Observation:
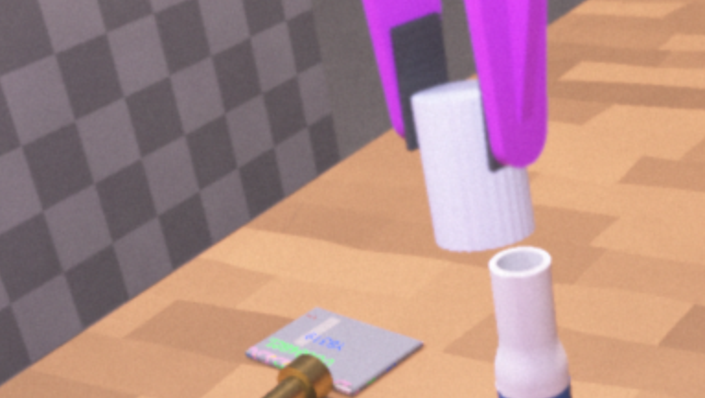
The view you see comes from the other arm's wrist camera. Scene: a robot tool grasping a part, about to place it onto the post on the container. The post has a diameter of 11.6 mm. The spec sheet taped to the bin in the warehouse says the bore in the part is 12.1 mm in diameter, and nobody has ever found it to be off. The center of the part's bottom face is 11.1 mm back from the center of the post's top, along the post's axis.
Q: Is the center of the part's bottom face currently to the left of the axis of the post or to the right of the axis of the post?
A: left
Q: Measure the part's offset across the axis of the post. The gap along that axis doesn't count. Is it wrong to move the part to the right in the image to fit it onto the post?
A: No
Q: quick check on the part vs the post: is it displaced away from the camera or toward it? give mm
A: toward the camera, 9.7 mm
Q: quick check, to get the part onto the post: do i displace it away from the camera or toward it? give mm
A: away from the camera, 9.7 mm
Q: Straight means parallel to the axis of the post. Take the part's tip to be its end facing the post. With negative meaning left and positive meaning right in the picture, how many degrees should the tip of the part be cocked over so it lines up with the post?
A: -2°
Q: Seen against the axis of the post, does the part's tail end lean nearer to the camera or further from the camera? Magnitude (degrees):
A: 8° further
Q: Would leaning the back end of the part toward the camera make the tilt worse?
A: No
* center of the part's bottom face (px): [485, 233]
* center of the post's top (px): [519, 261]
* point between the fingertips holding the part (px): [471, 151]
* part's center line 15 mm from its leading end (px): [473, 152]
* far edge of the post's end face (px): [517, 247]
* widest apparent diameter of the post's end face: 61 px
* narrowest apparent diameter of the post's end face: 28 px
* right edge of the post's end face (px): [550, 257]
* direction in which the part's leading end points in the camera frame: [0.15, 0.92, 0.36]
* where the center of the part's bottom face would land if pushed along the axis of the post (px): [492, 288]
